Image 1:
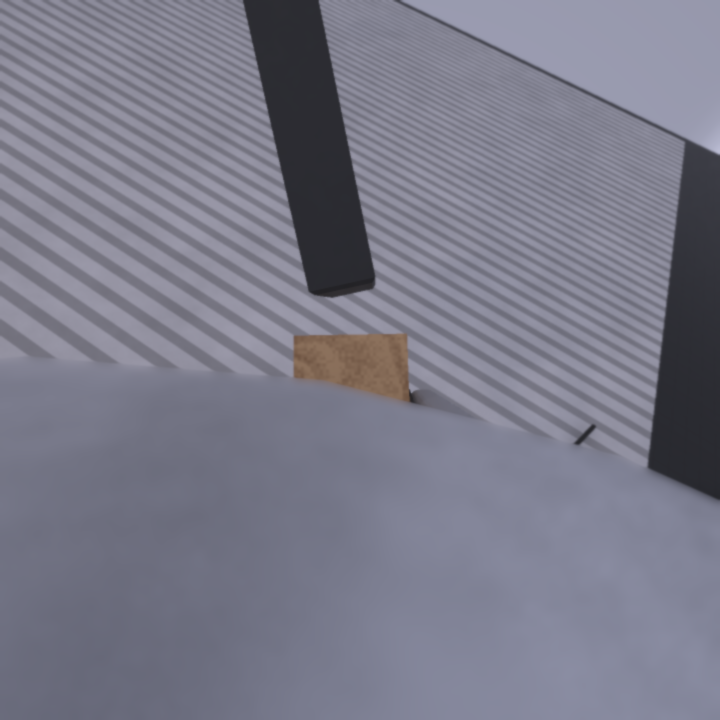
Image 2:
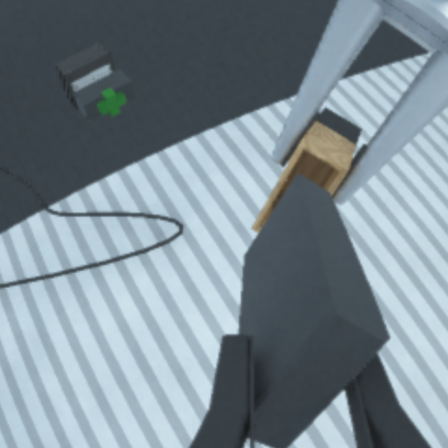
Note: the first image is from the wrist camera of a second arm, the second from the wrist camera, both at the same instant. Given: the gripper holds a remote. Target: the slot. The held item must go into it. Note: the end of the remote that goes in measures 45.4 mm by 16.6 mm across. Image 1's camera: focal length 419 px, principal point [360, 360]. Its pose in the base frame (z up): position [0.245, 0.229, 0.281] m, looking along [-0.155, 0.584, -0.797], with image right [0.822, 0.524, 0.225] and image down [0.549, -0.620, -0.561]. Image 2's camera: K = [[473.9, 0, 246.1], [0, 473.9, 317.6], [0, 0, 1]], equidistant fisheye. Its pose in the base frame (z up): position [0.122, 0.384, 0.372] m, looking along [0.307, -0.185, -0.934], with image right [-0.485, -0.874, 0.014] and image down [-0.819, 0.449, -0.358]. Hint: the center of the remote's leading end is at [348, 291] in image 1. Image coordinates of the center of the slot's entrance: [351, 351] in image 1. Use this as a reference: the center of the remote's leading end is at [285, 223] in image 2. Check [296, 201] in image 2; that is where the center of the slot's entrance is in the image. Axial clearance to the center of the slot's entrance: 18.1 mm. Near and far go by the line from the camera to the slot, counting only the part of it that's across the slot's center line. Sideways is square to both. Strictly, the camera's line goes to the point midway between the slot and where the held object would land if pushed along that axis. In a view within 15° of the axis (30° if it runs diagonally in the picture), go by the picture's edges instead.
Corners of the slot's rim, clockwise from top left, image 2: [302, 150], [339, 172], [290, 247], [257, 227]
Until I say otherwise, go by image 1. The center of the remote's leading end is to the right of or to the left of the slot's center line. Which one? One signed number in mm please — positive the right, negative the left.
-0.6
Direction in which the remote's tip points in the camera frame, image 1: [0.21, 0.97, 0.12]
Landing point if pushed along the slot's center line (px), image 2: [294, 206]
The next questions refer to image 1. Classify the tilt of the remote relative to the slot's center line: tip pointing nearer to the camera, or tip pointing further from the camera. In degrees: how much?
14° further
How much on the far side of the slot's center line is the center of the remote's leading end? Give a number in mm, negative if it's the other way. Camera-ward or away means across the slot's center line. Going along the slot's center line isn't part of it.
3.0
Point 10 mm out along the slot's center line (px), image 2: [291, 210]
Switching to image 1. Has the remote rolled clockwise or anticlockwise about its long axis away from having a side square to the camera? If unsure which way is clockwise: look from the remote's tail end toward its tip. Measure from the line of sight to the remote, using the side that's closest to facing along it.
Clockwise
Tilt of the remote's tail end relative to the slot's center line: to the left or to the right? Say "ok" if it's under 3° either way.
Left
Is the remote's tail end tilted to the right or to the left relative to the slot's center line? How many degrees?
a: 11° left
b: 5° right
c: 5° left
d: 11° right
a
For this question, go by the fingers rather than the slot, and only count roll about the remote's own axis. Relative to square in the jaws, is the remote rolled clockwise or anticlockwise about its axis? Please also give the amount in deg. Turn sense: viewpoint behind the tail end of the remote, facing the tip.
30° clockwise
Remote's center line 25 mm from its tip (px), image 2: [288, 246]
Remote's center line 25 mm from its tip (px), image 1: [330, 205]
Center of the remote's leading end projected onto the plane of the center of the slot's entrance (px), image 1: [349, 352]
